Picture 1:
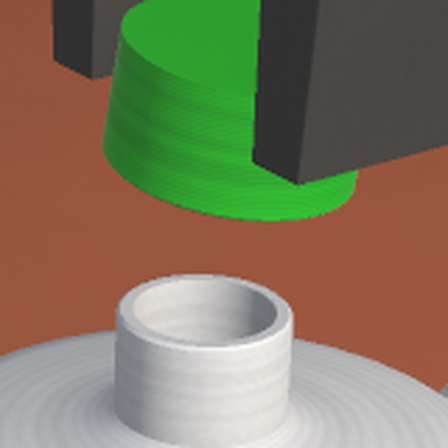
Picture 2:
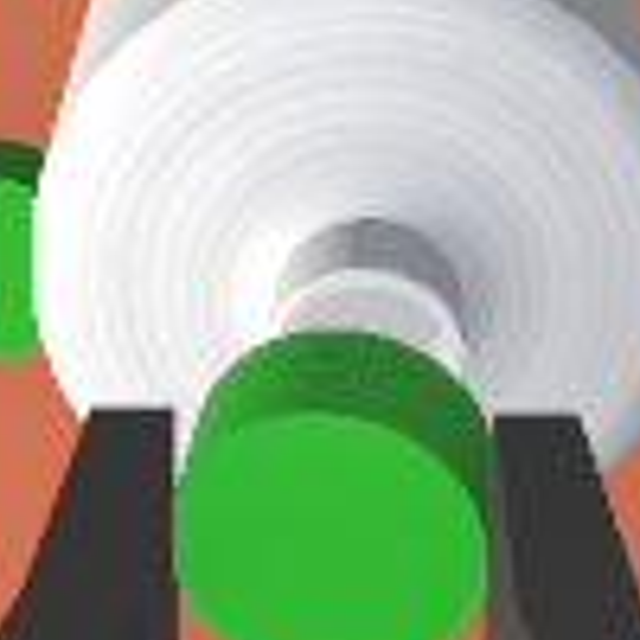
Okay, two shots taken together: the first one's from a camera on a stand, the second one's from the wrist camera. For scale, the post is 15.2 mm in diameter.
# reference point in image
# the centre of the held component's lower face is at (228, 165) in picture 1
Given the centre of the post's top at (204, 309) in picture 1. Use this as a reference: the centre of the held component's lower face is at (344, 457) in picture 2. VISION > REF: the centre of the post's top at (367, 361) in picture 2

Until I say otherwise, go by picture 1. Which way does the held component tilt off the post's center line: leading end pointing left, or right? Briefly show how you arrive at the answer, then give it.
Leading end at (228, 165)
10 mm back along its center line: (248, 56)
If it were straight, that would be at (233, 52)
The difference has a component of 15.3 px right
At about 12.18 px/mm, that's 15.3 / 12.18 = 1.3 mm
Its rear end leans asin(1.3 / 10) = 7° that way, so its leading end points left
Answer: Left
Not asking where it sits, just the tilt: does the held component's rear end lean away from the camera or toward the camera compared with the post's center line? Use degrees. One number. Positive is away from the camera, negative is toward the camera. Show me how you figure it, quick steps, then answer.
If it were straight, the held component would be seen about 68° from end-on
It's seen about 66° from end-on
Its rear end leans 68 - 66 = 2° toward the camera, so its leading end points away from the camera
Answer: -2
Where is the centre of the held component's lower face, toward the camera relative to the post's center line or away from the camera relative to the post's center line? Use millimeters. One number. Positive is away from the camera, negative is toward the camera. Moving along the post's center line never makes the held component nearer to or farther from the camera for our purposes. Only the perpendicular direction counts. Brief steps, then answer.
Picture 1: leading end at (228, 165), post at (204, 309)
Picture 2: leading end at (344, 457), post at (367, 361)
Let g be the gap along the axis, d the offset away from picture 1's camera, and s the offset to the right in picture 1
s ≈ 1.4 mm
In picture 1 it looks 12.2 mm out along the axis: 0.9 g + 0.43 d = 12.2
In picture 2 it looks -1.7 mm across the axis (right is positive): 0.76 d - 0.65 s = -1.7
Solving: g = 14.1 mm, d = -1.0 mm
Answer: -1.0
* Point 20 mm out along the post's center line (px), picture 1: (214, 92)
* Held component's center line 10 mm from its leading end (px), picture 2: (327, 539)
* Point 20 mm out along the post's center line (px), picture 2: (368, 495)
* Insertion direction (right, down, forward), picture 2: [0.00, -0.46, 0.89]
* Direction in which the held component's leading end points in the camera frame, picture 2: [0.11, -0.53, 0.84]
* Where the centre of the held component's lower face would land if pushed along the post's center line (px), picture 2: (345, 366)
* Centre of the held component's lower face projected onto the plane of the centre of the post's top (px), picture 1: (221, 315)
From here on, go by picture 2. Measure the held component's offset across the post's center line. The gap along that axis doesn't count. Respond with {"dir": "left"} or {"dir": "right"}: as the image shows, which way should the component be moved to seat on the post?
{"dir": "right"}
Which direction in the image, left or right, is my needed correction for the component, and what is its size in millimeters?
Right, 1.7 mm
